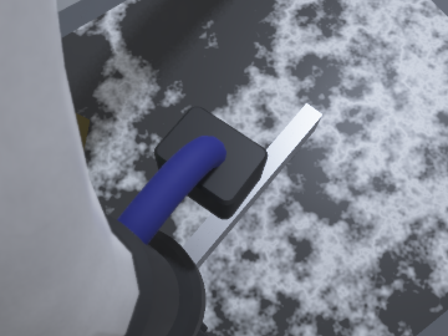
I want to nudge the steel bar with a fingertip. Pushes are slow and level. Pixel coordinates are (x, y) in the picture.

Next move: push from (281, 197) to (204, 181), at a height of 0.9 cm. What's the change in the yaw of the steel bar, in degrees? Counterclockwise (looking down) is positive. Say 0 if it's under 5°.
25
